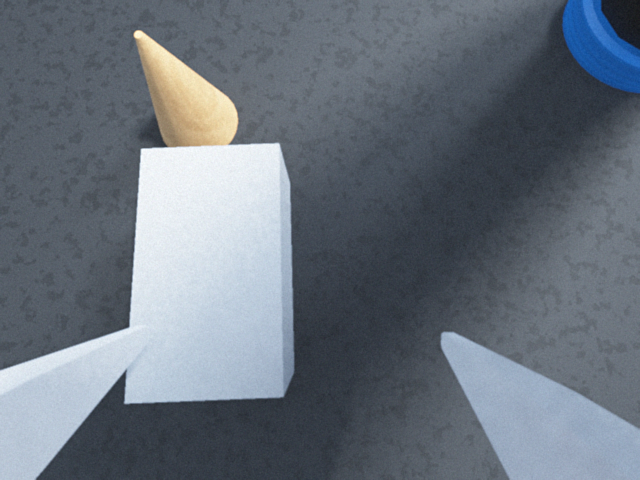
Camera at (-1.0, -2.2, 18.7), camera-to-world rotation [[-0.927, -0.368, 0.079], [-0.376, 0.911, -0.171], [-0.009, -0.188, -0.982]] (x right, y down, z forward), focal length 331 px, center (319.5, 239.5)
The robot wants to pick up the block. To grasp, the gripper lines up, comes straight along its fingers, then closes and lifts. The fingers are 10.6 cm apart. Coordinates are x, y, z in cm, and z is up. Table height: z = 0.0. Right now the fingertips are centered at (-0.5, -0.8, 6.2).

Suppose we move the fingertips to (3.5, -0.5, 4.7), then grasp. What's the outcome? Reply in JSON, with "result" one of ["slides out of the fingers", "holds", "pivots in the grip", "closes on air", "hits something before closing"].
{"result": "holds"}
